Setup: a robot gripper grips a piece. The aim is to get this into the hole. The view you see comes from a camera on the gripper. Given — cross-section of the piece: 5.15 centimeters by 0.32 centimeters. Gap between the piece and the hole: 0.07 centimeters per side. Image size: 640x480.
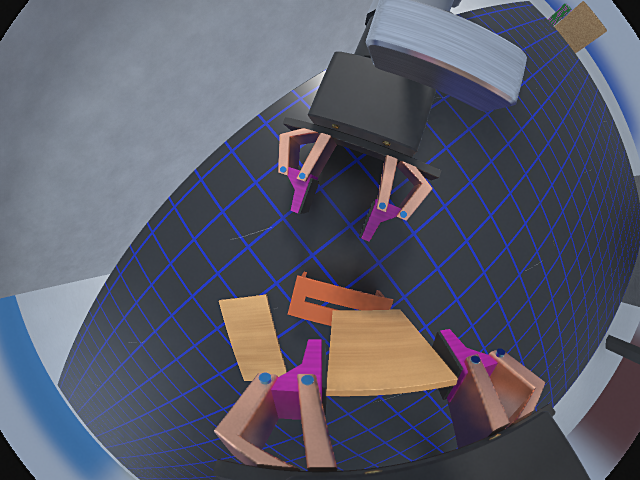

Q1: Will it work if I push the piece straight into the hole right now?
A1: No. Tilt the piece's tail end 3° away from the viewer, pivoting on its tip. Roll it 15° clockwise, as seen from its tail end. Move the piece 19 mm to the left and 8 mm toward the viewer. Then guide it straight in.

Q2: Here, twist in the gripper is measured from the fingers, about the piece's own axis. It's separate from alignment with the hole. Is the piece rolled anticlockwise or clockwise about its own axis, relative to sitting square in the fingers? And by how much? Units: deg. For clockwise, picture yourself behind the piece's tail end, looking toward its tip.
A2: 0°

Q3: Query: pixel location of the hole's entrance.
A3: (338, 307)

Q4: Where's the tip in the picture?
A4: (366, 312)

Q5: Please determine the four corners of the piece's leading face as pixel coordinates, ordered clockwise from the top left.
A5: (332, 310), (399, 309), (399, 313), (332, 314)

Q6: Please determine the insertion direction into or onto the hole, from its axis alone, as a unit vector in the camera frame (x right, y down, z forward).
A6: [0.03, -0.03, 1.00]

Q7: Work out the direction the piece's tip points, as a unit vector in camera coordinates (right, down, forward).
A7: [0.07, 0.00, 1.00]

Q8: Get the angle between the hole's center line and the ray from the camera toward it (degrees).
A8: 20

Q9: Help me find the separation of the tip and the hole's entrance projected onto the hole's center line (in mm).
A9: 4

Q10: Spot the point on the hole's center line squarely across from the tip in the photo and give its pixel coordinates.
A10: (338, 309)

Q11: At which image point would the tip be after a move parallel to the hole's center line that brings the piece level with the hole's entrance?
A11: (365, 310)

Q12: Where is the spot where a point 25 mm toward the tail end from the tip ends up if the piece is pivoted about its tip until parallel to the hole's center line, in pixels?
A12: (372, 325)
